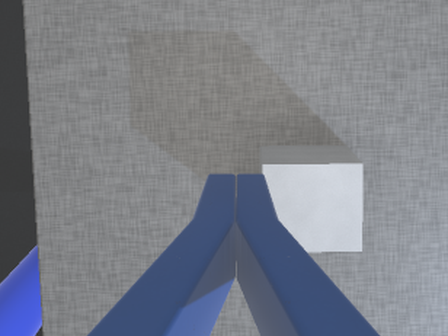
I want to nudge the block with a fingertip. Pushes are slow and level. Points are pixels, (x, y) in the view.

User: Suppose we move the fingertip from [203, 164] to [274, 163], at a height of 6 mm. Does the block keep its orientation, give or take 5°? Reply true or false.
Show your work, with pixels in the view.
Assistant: In the view, it goes mostly right.
The center of mass is at [307, 195]. Projected to the push's height, it's at [304, 187].
The push's line passes above the center of mass.
Pushing right, above the center of mass, turns it clockwise.
Answer: false
